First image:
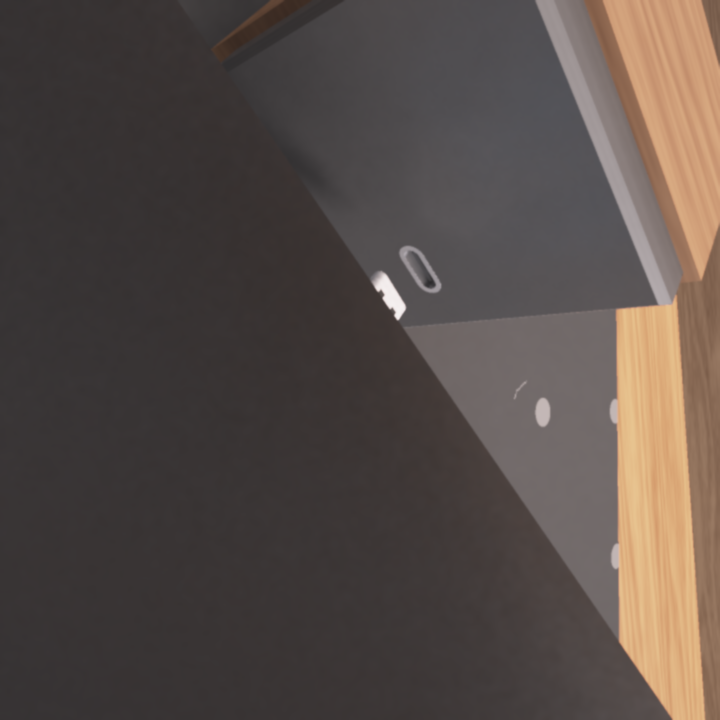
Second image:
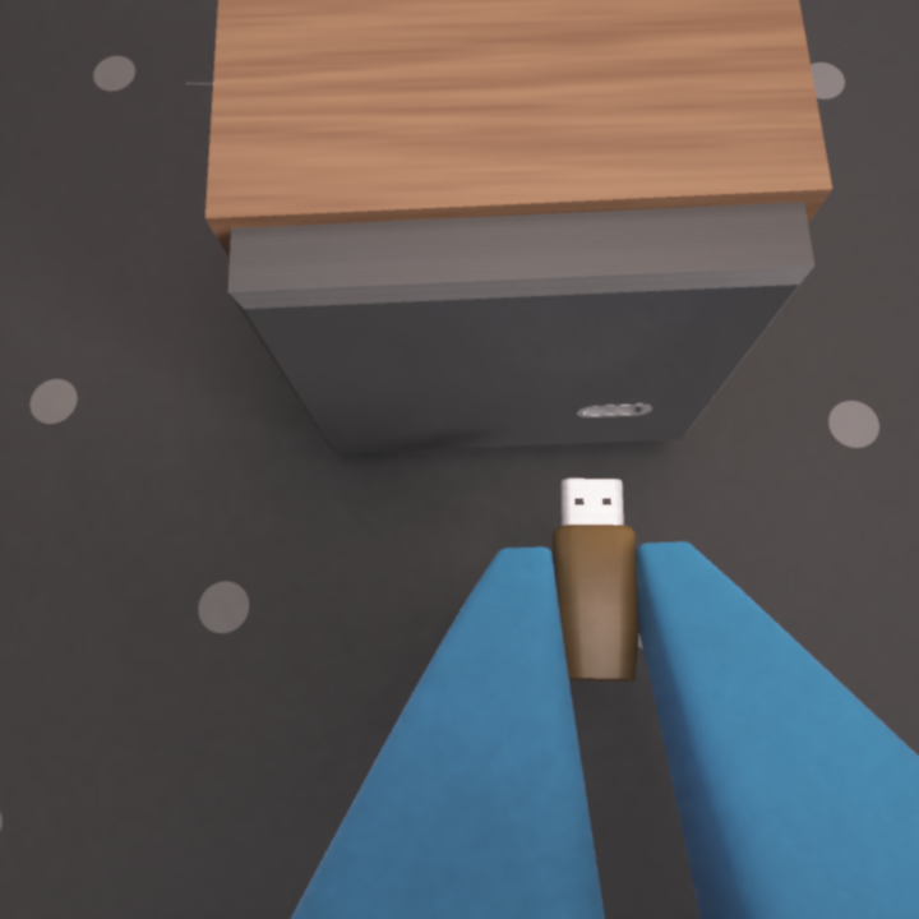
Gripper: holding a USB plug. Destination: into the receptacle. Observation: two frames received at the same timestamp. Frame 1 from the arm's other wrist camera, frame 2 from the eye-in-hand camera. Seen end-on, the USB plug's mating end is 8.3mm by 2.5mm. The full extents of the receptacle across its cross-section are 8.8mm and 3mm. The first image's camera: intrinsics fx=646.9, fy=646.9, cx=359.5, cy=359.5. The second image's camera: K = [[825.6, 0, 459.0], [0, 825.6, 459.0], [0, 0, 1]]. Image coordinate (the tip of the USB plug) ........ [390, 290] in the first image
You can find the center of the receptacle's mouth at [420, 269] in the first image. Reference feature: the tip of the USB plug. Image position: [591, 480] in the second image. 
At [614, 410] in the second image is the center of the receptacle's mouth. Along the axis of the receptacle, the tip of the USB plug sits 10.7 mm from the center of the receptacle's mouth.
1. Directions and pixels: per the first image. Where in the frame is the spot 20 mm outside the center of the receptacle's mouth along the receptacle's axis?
[367, 351]
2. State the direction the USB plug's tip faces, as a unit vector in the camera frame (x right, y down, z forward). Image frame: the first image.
[0.47, -0.69, 0.55]
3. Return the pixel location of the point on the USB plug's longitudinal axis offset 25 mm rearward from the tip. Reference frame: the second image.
[597, 668]
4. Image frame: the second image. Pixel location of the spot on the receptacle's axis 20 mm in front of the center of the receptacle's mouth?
[626, 549]
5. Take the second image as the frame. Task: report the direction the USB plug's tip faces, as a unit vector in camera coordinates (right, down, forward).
[0.02, -0.95, 0.31]
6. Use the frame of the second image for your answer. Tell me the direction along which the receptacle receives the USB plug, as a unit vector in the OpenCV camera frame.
[-0.03, -0.96, 0.27]
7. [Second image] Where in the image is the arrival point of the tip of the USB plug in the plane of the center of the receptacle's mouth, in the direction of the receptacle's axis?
[585, 406]
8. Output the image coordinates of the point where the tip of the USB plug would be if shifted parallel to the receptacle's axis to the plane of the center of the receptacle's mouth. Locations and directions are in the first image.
[418, 248]
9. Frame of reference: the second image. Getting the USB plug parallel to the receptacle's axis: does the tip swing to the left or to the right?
left
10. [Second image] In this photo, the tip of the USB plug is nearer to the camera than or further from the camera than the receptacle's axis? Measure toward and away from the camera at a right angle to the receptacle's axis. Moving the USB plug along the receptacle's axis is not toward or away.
nearer
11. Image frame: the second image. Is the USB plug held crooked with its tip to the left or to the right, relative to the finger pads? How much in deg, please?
right, 3°
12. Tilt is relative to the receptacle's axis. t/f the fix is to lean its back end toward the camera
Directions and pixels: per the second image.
false
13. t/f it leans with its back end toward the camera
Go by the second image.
true
